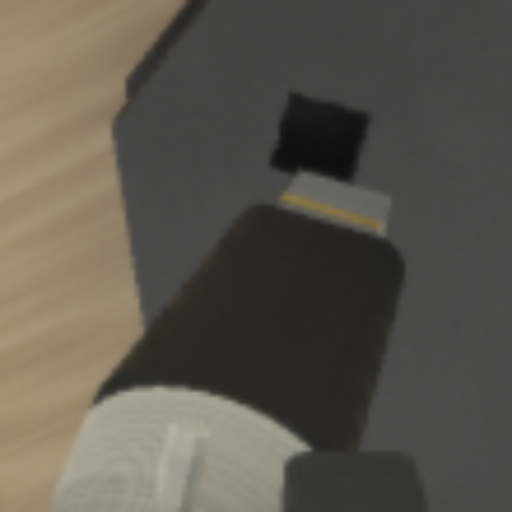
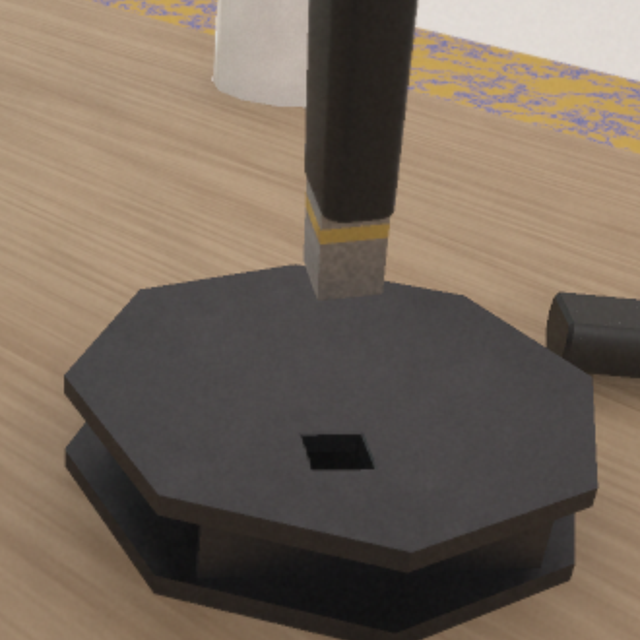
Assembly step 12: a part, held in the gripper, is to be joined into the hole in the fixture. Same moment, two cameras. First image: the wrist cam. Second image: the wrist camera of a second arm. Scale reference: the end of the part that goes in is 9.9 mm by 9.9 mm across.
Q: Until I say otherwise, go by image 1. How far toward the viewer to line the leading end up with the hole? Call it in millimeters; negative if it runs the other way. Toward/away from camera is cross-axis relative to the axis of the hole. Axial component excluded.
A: -2.8
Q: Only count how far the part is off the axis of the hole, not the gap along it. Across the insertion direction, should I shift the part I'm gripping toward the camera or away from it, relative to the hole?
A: I should shift it away from the camera.
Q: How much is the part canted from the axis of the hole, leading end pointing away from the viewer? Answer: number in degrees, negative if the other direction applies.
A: 9.6
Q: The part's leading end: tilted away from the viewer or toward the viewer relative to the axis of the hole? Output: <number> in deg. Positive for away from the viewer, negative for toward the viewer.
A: 9.6
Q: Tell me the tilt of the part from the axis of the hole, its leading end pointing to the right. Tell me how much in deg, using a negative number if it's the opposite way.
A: 8.9
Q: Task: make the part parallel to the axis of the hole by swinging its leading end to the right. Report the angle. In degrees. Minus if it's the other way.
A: -8.9
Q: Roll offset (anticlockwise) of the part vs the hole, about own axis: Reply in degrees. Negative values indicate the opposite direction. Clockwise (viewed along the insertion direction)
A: 2.6
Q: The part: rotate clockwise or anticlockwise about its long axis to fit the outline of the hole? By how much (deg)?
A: clockwise, 2.6°
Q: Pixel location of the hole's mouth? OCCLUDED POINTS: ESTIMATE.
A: (320,142)
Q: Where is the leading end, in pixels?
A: (336,227)
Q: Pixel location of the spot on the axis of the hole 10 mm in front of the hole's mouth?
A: (321,174)
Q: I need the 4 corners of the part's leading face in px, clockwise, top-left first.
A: (303,172), (389,197), (370,283), (284,257)
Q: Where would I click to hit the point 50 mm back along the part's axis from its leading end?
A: (243,408)
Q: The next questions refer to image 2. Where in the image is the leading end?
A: (342,278)
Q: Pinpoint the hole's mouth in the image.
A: (337,450)
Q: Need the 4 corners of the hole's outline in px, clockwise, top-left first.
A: (301,433), (361,432), (375,468), (312,469)
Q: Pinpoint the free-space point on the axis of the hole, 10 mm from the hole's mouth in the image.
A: (345,398)
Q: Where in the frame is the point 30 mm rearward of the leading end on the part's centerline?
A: (354,95)
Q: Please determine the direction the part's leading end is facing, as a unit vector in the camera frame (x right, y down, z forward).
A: [-0.01, 0.75, 0.66]
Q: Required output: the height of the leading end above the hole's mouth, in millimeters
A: 30.9 mm
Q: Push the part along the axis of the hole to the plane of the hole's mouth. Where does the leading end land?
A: (318,448)
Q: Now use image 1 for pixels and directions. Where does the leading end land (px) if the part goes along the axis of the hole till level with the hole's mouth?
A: (330,121)
